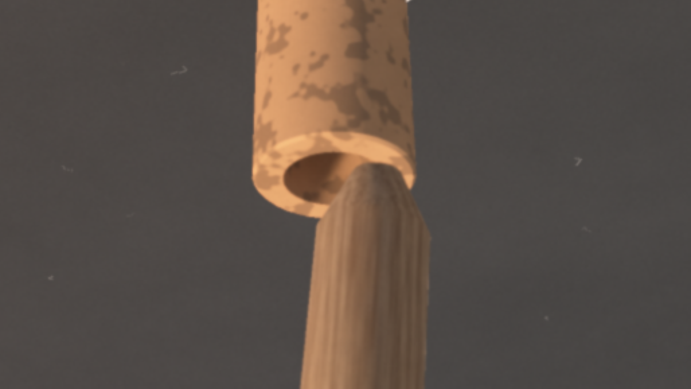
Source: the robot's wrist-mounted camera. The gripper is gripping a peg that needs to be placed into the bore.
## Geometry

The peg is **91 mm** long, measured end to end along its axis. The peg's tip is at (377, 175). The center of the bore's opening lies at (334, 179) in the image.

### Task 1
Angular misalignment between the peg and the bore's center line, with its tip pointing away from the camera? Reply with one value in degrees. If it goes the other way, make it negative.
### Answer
-0.5
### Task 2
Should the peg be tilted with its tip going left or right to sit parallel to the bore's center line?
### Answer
Left
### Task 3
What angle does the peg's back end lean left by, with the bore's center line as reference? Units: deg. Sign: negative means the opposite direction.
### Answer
5.2
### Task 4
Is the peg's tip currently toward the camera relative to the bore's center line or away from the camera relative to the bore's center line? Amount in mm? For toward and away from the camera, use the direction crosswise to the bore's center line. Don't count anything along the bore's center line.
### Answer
Toward, 11.8 mm
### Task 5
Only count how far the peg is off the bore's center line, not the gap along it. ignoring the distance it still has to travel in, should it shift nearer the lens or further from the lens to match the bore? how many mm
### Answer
further from the lens, 11.8 mm
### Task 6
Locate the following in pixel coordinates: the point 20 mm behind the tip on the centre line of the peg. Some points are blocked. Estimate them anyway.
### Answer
(365, 347)
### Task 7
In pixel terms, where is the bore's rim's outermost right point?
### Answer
(385, 178)
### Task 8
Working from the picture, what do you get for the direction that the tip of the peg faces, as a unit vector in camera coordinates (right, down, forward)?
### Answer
[0.09, -0.80, 0.60]
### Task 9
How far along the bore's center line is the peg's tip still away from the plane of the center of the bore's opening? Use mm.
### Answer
6.7 mm
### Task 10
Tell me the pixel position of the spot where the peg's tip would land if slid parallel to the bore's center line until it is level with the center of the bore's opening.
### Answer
(375, 124)
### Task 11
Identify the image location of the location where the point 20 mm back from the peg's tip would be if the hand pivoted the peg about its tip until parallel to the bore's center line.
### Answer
(383, 346)
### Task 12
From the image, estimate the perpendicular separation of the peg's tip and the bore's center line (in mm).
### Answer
12.8 mm
